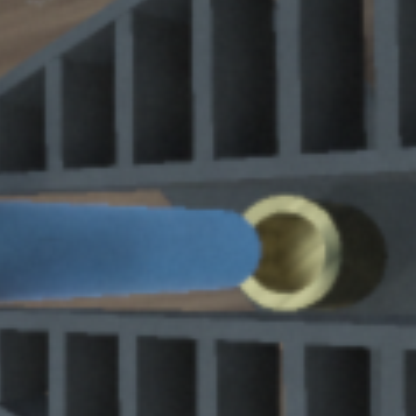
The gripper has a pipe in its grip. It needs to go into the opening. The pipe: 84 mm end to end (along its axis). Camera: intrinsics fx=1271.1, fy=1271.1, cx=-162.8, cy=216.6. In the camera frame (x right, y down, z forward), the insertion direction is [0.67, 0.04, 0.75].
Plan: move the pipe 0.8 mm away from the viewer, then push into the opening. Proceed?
Yes. It's already straight, so go ahead.
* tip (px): [222, 249]
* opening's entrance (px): [283, 252]
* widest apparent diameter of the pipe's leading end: 78 px
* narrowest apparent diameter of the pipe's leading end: 74 px
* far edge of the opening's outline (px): [244, 250]
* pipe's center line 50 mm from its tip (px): [14, 251]
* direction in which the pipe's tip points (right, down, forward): [0.66, 0.02, 0.75]
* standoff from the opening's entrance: 22.4 mm
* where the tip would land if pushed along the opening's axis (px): [289, 253]
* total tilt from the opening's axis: 2°
